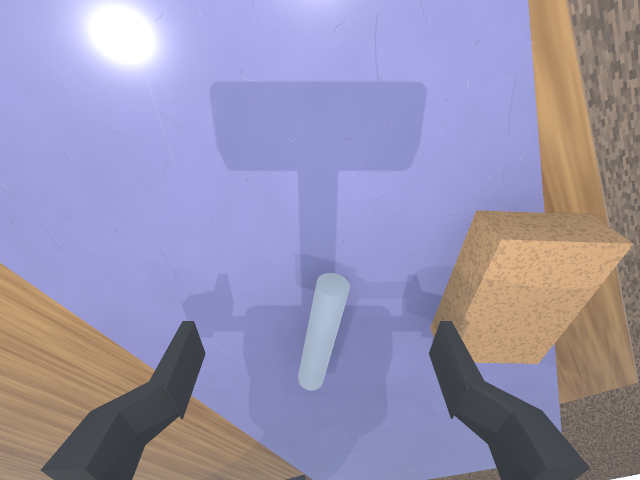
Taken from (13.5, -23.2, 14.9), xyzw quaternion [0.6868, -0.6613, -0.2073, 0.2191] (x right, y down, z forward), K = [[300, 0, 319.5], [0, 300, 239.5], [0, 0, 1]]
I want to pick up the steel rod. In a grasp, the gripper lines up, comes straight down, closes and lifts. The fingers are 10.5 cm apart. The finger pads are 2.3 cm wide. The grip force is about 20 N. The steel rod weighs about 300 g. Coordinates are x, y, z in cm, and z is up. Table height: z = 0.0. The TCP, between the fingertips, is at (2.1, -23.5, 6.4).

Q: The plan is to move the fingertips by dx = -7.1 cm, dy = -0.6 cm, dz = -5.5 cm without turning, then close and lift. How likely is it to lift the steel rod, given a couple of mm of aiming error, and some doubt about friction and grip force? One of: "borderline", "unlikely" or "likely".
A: likely

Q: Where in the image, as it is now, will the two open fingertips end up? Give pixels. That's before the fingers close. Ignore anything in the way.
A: (250, 336) and (393, 336)

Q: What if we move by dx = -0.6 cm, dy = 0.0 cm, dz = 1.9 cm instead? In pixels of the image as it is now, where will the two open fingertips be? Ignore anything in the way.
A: (188, 385) and (444, 385)

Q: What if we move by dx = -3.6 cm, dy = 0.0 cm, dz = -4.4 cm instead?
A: (233, 315) and (397, 315)

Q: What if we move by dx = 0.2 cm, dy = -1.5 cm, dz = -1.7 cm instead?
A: (241, 307) and (454, 307)

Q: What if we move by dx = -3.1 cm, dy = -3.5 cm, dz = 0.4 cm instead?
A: (280, 384) and (489, 384)

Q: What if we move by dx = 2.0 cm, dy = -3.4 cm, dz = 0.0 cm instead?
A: (273, 308) and (527, 308)

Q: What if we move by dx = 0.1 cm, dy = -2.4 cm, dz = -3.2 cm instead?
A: (265, 288) and (460, 288)
